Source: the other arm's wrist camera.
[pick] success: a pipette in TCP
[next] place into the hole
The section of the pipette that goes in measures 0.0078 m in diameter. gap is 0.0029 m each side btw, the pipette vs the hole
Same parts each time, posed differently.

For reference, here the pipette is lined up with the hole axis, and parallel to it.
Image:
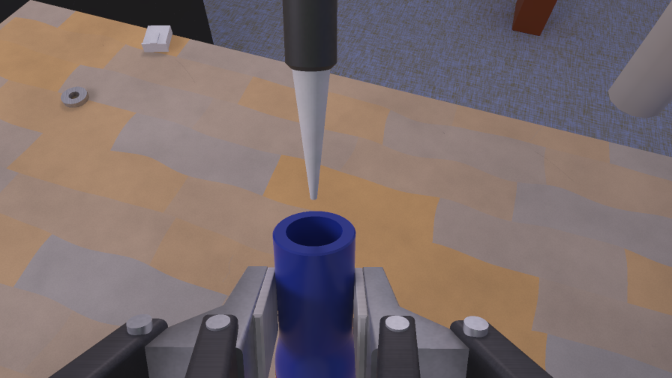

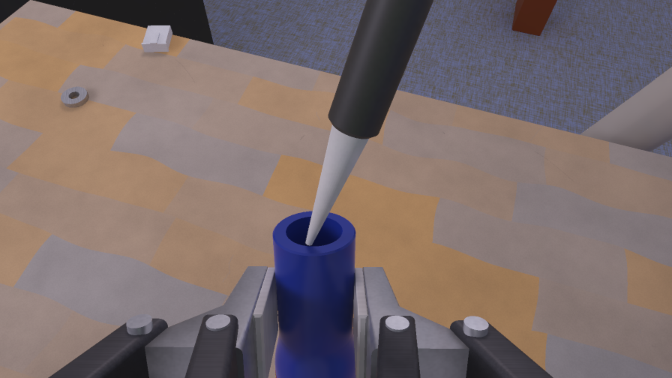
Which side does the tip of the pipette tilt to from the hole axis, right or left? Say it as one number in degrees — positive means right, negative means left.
-17
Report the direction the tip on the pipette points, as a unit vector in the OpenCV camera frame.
[-0.31, 0.81, 0.50]

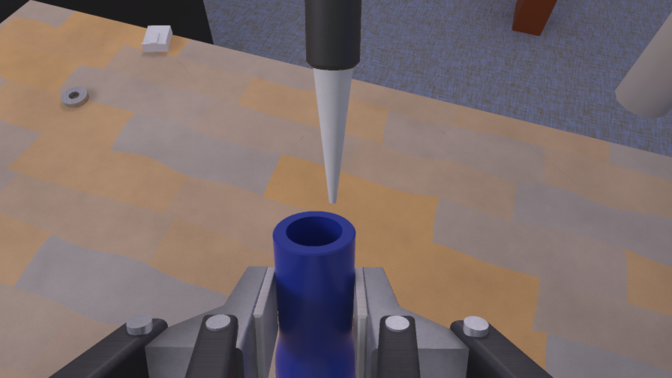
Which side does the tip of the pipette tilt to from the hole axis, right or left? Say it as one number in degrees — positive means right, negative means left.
0
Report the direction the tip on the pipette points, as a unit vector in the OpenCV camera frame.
[-0.01, 0.90, 0.44]

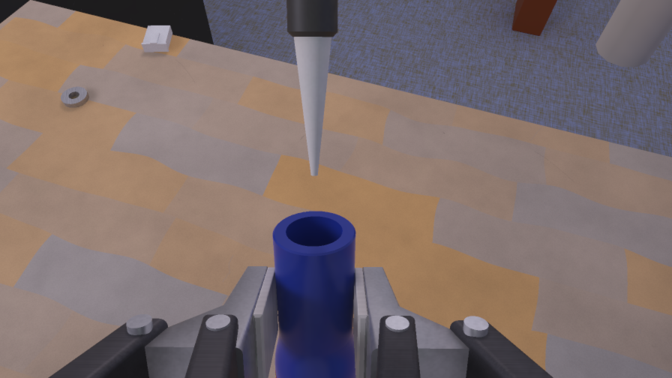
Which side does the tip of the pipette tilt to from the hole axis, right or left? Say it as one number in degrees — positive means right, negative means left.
0
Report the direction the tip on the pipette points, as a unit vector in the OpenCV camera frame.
[0.00, 0.95, 0.31]

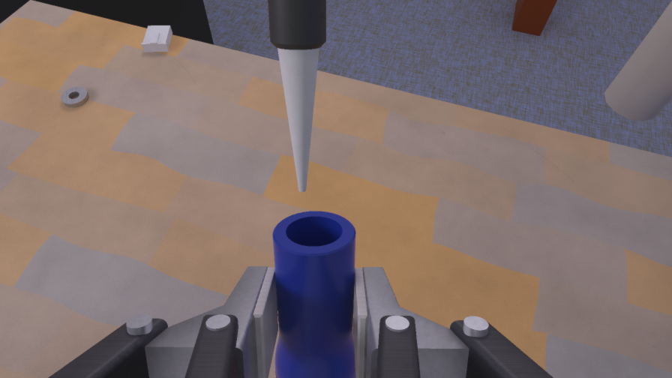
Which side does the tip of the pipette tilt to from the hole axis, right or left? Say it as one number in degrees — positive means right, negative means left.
0
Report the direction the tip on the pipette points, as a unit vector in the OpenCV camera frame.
[-0.01, 0.91, 0.42]

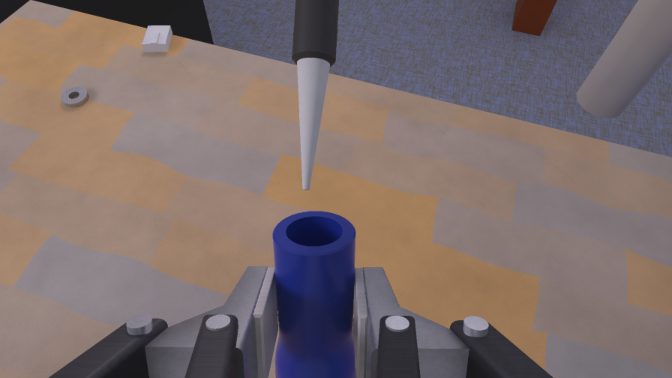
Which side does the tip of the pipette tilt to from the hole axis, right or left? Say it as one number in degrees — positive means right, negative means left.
-5
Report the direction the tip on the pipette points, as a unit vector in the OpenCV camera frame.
[-0.05, 0.99, -0.09]

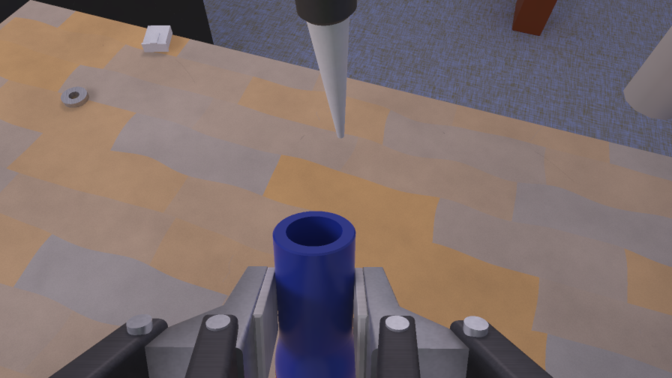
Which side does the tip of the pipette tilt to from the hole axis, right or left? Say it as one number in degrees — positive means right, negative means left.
6
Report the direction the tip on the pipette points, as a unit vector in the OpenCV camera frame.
[0.08, 0.63, 0.77]
